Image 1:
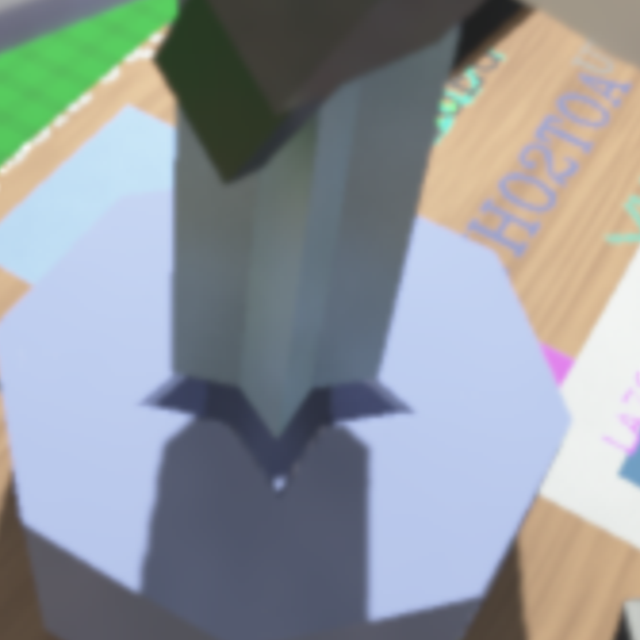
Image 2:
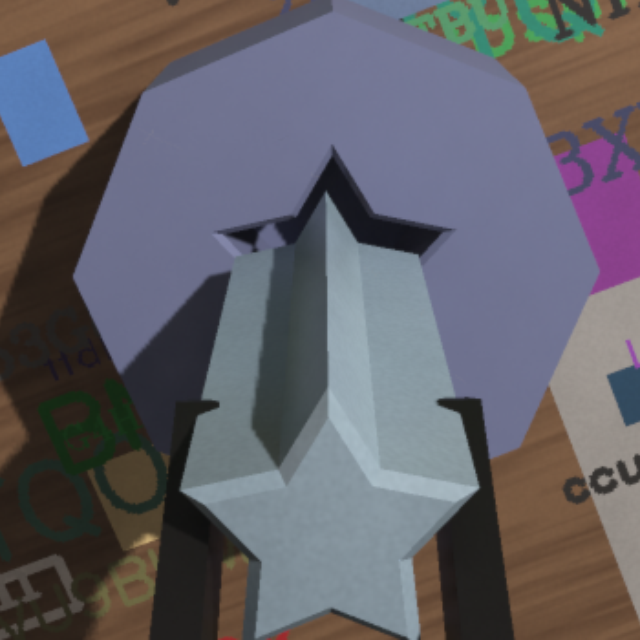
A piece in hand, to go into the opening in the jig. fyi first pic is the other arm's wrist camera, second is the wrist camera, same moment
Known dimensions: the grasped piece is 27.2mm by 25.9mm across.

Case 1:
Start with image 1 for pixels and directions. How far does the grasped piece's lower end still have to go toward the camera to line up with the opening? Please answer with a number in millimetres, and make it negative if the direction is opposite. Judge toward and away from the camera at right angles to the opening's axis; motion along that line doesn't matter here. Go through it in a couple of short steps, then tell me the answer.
Image 1: leading end at (273, 353), opening at (276, 373)
Image 2: leading end at (326, 281), opening at (333, 269)
Let g be the gap along the axis, d the offset away from image 1's camera, and s the offset to the right in image 1
s ≈ -0.7 mm
In image 1 it looks 2.5 mm out along the axis: 0.59 g + 0.81 d = 2.5
In image 2 it looks 1.7 mm out along the axis: 0.31 g - 0.69 d + 0.66 s = 1.7
Solving: g = 5.3 mm, d = -0.8 mm
Answer: -0.8
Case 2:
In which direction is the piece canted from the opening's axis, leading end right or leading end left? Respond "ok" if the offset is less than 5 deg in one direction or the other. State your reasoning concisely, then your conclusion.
Leading end at (273, 353)
30 mm back along its center line: (293, 196)
If it were straight, that would be at (292, 195)
The difference has a component of 0.6 px right
At about 8.76 px/mm, that's 0.6 / 8.76 = 0.1 mm
Its rear end leans asin(0.1 / 30) = 0° that way
Answer: ok
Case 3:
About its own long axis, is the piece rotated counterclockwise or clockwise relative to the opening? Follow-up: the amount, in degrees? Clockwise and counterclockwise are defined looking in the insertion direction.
0 deg
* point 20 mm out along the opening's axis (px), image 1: (288, 278)
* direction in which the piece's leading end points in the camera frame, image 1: [-0.06, 0.63, 0.77]
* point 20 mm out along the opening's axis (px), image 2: (334, 314)
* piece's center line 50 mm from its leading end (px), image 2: (328, 430)
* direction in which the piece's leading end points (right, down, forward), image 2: [0.01, -0.17, 0.99]
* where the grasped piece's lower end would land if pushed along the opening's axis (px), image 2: (326, 270)
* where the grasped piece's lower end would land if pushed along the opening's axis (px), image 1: (271, 377)
